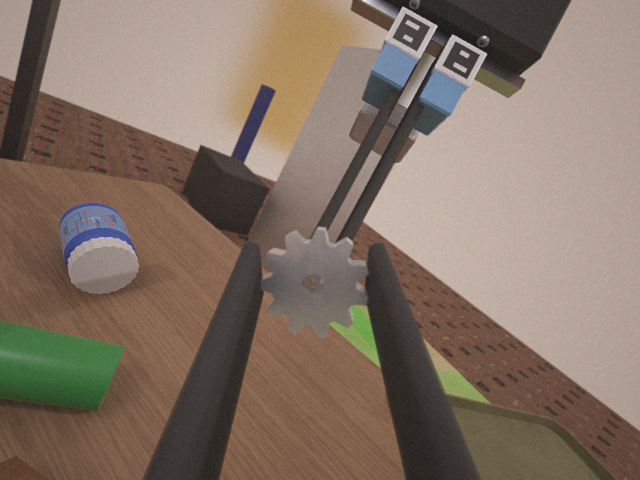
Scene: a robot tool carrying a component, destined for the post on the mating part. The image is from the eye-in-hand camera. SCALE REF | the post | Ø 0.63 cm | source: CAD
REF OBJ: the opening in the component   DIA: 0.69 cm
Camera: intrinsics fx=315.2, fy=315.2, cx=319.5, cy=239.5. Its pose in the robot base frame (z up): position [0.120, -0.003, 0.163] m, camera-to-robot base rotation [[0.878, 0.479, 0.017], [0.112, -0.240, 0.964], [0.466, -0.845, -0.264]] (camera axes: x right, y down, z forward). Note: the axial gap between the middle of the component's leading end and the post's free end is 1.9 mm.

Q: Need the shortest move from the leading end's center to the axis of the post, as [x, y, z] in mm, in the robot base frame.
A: [0.0, 0.0, 0.0]

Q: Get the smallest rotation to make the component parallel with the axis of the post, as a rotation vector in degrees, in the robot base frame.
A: [-6, 0, 1]

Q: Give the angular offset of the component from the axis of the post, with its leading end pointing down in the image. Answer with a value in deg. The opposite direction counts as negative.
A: -4.9

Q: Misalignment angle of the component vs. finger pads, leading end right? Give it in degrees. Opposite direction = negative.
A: 5.4

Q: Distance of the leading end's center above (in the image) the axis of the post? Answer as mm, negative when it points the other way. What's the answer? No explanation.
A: 0.1

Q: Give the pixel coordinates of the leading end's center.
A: (315, 278)

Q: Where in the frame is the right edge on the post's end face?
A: (321, 277)

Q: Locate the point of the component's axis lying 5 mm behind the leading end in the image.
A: (314, 282)

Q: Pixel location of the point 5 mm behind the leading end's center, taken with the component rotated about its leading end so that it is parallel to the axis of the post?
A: (315, 281)

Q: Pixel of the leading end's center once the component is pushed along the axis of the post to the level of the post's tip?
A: (315, 277)

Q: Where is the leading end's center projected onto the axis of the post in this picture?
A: (315, 278)
